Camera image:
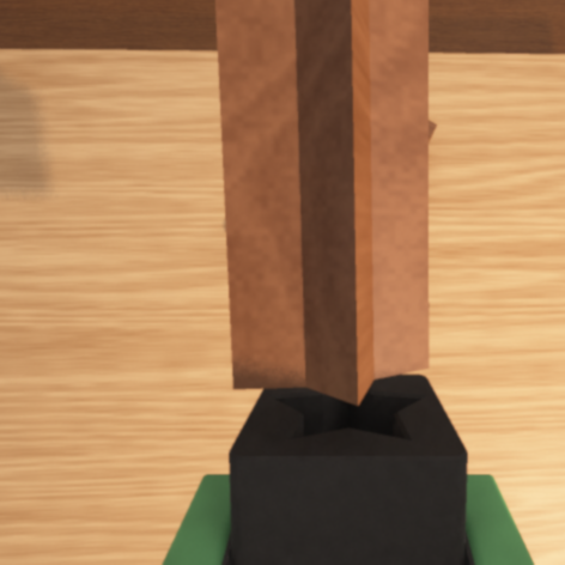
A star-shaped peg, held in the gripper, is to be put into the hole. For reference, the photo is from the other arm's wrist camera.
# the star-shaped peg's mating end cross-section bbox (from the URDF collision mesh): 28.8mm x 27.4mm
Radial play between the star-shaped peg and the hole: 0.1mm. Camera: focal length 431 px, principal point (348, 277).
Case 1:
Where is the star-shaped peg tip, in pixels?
(329, 368)

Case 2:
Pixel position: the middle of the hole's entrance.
(348, 405)

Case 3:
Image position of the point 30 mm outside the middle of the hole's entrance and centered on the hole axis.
(348, 242)

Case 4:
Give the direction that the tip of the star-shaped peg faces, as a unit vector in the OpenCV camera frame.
[0.02, 1.00, 0.10]

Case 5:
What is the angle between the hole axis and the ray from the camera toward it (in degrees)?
68

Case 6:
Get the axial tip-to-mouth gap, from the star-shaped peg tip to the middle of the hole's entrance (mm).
10.8

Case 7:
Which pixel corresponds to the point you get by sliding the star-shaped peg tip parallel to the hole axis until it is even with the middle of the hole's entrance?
(329, 436)

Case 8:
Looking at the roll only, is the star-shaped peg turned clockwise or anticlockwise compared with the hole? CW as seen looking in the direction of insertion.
Clockwise

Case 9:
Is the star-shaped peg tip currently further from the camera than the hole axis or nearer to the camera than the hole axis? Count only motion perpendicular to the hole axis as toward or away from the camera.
Nearer

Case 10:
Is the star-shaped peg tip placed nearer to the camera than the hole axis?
Yes

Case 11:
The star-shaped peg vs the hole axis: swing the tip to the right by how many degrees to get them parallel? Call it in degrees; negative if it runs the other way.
-1

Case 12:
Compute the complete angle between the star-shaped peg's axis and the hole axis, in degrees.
1
